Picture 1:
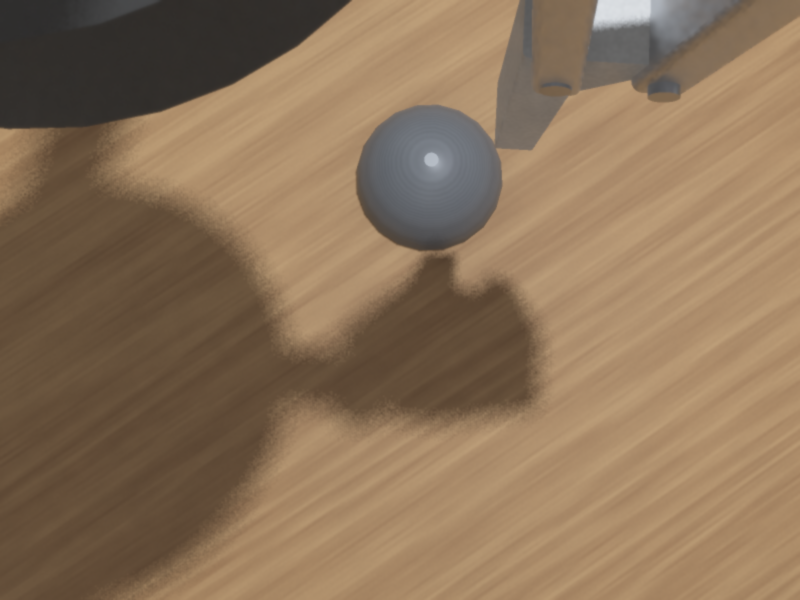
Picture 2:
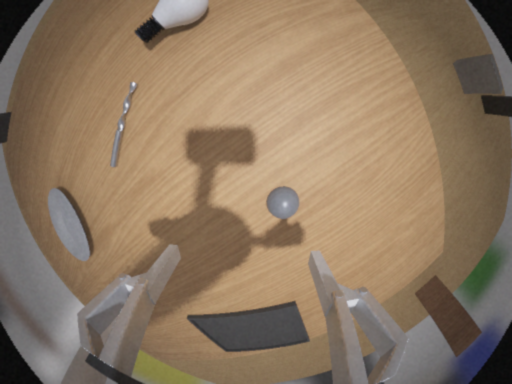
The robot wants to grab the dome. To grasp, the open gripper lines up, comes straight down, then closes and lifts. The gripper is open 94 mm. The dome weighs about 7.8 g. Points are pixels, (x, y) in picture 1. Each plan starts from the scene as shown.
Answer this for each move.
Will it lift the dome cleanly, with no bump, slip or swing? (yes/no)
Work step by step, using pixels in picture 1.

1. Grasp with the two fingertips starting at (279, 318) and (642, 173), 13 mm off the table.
Way in: clear.
Between the pads: nothing. They close 1 mm to the side of it.
Answer: no

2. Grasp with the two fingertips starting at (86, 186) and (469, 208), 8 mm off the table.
Way in: a finger hits the dome at (473, 178).
Answer: no
